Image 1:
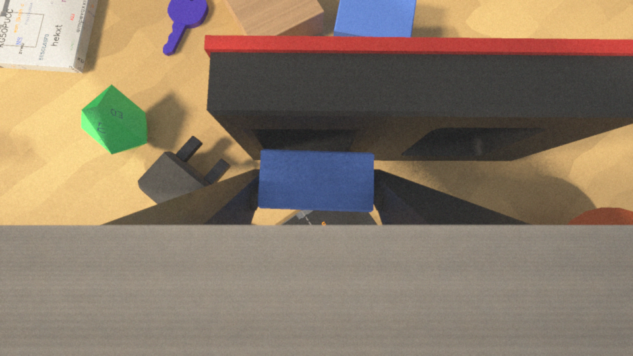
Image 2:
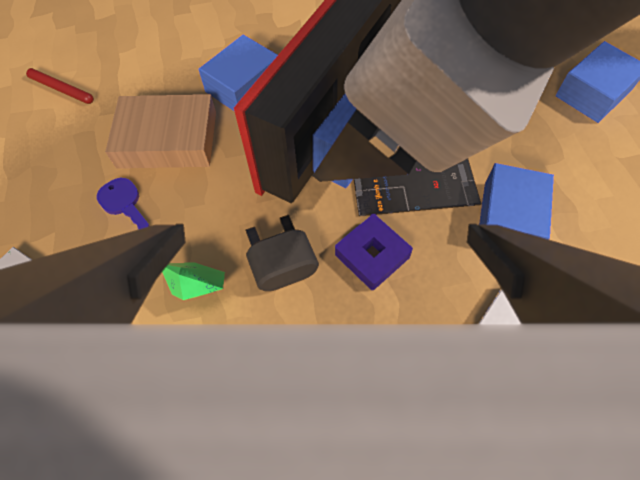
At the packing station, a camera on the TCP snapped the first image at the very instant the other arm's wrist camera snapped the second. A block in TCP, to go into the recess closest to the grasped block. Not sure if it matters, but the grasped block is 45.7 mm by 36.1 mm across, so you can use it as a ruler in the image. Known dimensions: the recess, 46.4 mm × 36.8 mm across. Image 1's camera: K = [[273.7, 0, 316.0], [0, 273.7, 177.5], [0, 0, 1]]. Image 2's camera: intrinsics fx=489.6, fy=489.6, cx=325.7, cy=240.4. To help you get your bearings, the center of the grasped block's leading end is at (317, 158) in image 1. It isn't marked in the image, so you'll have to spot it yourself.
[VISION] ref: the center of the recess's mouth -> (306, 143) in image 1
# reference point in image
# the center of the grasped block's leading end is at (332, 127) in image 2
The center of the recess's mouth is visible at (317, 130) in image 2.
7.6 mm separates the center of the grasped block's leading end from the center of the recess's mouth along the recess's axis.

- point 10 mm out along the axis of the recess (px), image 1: (305, 164)
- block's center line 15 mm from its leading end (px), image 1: (316, 190)
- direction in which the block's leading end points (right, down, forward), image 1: [0.03, -0.99, 0.12]
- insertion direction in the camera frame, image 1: [0.00, -0.99, 0.16]
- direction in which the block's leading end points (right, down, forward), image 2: [-0.86, -0.47, 0.21]
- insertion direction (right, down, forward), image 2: [-0.87, -0.43, 0.23]
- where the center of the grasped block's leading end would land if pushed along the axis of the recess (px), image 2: (321, 123)
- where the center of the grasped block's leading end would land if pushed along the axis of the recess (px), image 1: (317, 143)
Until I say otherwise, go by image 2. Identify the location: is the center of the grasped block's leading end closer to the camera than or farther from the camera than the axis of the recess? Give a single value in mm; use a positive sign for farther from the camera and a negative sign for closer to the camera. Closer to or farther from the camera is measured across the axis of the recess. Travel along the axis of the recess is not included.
2.5
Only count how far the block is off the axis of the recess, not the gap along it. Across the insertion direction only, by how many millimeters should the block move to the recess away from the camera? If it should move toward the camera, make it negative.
-2.5 mm
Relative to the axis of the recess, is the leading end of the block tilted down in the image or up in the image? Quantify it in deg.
3 degrees up
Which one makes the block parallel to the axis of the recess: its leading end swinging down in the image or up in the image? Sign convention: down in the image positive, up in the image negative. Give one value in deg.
3
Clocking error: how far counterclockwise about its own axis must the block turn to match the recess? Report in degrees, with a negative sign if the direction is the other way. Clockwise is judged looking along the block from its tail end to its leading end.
-1
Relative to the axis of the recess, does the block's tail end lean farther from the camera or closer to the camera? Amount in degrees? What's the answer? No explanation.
1 degree farther
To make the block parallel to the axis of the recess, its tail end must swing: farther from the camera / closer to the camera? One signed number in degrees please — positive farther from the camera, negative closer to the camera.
-1
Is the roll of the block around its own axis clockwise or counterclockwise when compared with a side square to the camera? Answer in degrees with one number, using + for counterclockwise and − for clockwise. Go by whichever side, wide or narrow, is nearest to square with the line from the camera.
-35
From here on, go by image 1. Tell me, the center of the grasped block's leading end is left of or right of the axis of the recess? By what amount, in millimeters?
5.4 mm right
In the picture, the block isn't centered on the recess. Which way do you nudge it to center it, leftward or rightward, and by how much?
Leftward, 5.4 mm
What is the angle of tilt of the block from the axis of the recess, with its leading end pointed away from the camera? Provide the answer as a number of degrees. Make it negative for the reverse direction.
-3
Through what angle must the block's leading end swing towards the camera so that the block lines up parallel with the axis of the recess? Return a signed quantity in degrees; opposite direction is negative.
-3
